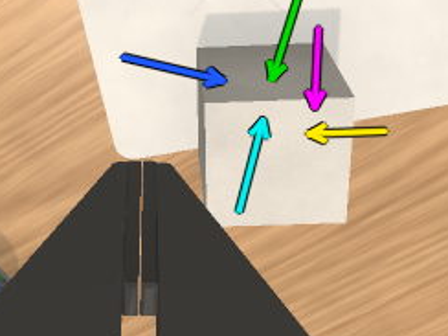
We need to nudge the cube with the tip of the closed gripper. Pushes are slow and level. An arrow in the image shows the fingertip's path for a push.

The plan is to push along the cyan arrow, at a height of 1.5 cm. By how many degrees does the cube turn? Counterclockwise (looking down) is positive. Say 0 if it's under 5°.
0
